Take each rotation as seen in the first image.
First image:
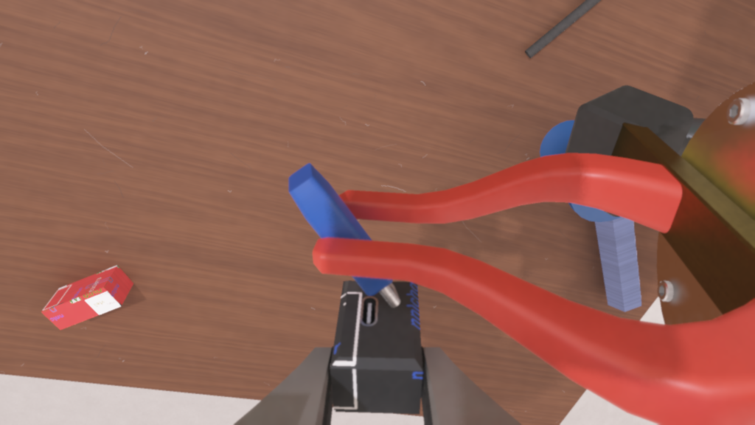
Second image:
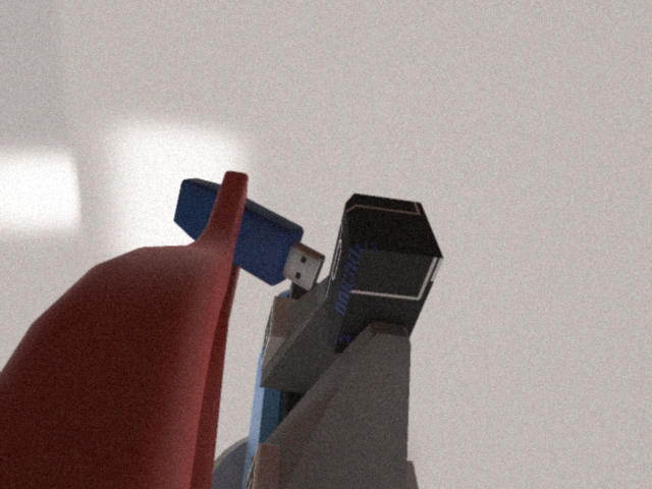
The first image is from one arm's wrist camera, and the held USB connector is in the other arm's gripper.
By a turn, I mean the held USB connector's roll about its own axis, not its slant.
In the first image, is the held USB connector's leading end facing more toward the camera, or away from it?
away

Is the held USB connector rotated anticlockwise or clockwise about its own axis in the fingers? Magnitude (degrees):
20° anticlockwise
